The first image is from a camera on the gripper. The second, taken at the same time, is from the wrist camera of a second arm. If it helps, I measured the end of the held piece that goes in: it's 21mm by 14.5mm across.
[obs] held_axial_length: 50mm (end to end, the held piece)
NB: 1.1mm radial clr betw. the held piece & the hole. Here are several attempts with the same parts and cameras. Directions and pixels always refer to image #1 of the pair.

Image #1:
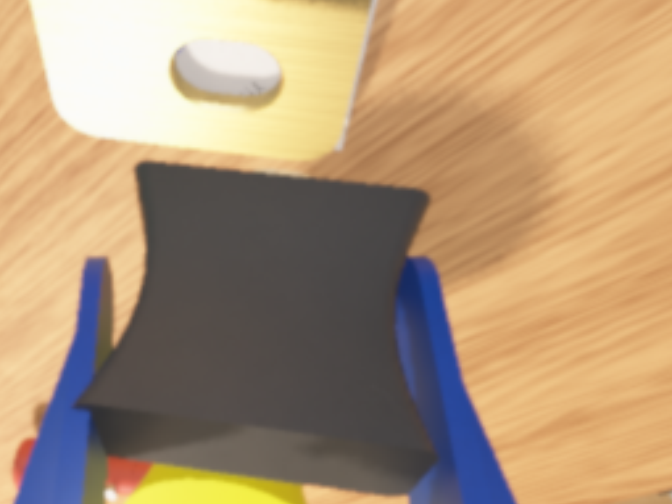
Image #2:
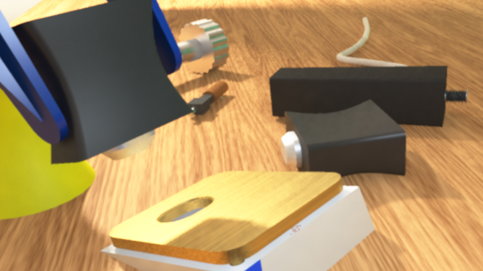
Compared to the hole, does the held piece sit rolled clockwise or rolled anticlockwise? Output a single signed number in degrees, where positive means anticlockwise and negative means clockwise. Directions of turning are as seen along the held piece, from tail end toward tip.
0.4

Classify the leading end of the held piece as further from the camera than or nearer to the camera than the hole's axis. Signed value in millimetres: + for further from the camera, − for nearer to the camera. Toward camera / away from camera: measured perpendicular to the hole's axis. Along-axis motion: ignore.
-1

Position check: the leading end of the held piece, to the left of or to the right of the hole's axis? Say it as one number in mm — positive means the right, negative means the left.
14

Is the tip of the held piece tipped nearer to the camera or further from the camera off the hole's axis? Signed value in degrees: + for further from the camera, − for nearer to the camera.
-1.7

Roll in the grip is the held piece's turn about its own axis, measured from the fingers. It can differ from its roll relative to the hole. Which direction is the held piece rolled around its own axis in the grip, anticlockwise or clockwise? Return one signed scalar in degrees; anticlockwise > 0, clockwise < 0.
0.7

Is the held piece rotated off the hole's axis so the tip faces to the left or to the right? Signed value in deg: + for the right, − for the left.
-1.4
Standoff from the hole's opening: 29 mm

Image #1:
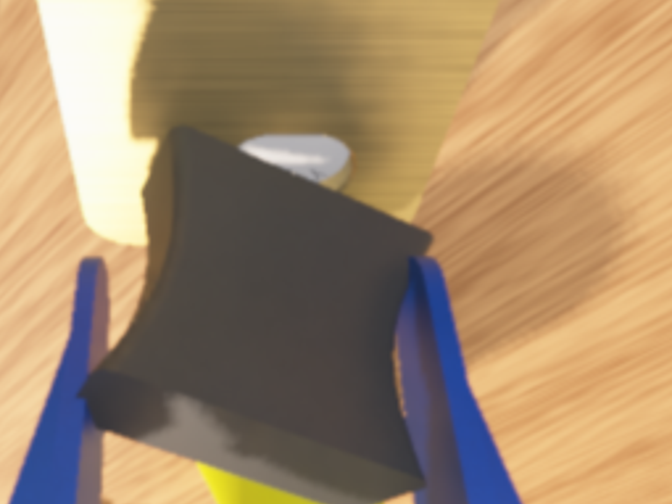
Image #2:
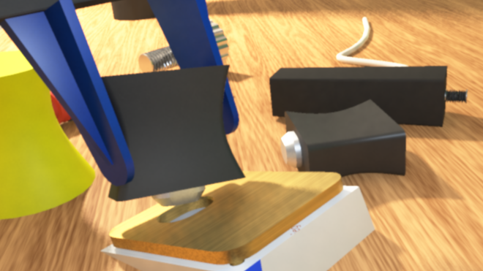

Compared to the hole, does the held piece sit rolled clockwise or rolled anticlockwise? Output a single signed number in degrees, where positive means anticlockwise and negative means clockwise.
-21.2

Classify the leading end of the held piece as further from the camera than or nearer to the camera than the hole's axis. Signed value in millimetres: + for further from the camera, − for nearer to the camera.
2

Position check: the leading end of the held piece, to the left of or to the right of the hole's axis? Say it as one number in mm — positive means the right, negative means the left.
-1

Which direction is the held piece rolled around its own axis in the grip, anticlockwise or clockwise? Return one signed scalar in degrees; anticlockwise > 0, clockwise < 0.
-21.0

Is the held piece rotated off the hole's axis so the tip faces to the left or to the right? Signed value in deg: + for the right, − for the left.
11.7
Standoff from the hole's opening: 3 mm

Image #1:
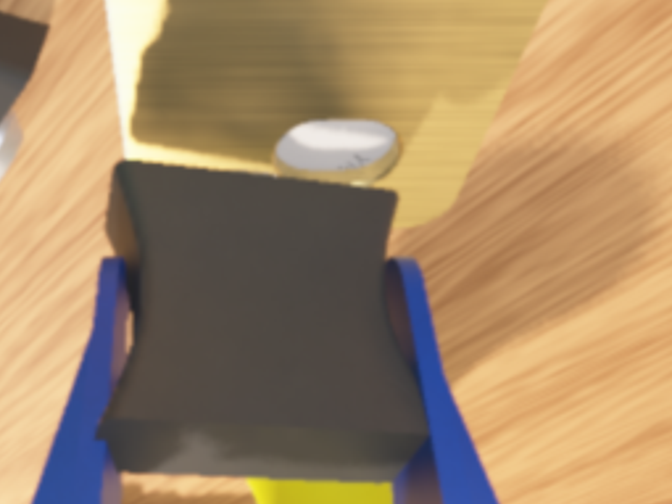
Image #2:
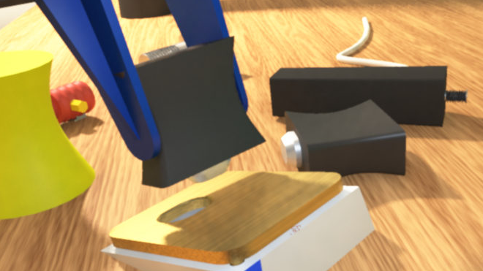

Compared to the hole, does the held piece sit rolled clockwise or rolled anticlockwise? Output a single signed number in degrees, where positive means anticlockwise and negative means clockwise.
-11.3

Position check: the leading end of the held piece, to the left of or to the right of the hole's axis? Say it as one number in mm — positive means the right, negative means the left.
-17

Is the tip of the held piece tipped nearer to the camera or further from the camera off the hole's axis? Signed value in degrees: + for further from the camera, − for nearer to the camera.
-1.4

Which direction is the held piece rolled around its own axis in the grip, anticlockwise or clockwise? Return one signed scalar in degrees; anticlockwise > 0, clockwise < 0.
-11.3

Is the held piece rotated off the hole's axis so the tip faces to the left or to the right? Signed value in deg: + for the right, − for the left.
-0.8
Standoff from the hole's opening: 7 mm

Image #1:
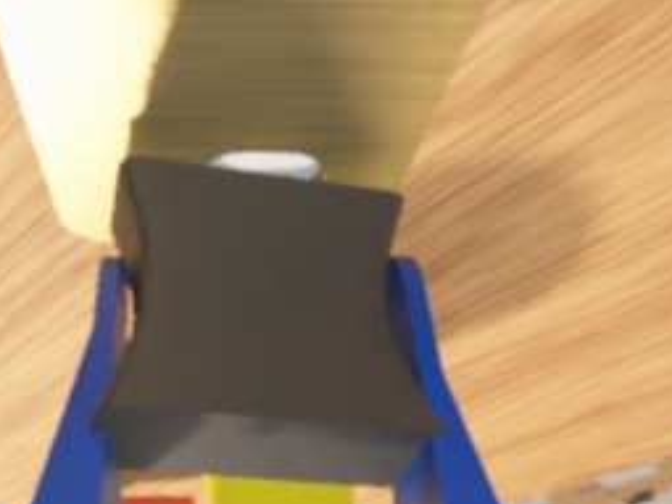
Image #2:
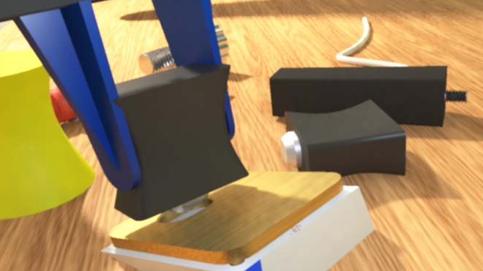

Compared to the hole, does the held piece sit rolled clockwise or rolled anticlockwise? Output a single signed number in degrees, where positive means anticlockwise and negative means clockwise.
-10.8

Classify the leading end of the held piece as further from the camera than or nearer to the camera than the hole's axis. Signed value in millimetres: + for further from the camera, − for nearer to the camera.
1

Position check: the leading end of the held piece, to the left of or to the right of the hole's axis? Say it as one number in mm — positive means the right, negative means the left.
-2

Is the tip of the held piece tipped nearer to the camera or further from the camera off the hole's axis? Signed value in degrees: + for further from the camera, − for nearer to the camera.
8.6

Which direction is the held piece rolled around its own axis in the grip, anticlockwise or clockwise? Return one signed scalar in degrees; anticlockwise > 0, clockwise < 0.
-10.8

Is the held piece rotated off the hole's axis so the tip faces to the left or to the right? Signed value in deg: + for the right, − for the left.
-0.6
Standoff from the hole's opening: 1 mm
